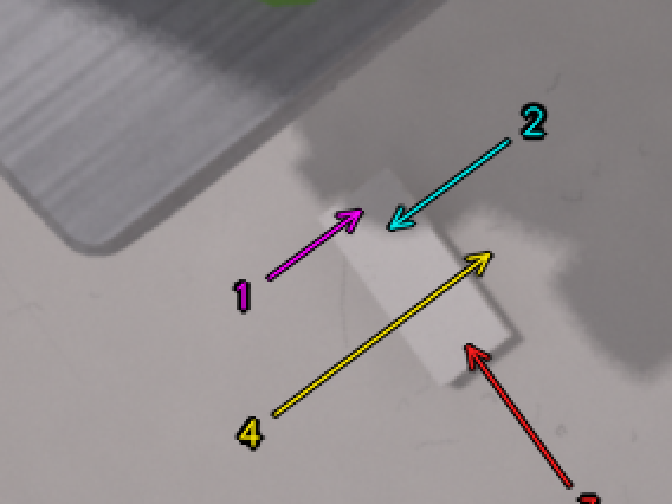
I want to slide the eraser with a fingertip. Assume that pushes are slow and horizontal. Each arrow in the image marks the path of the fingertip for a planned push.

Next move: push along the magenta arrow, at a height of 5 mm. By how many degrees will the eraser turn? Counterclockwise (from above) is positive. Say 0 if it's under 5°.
-22
